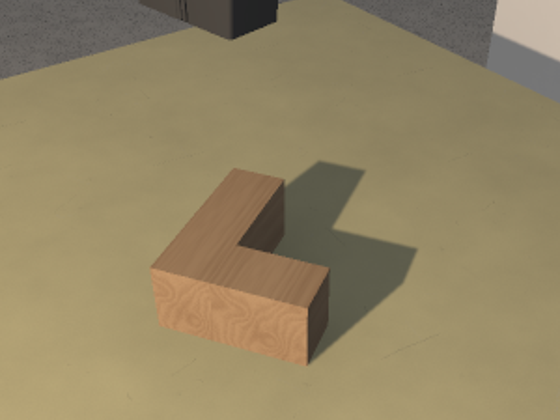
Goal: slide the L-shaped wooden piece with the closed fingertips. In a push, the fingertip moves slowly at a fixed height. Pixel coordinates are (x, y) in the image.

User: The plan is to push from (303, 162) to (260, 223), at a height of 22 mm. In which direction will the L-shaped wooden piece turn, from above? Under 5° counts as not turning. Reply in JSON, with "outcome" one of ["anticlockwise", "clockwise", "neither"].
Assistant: {"outcome": "neither"}
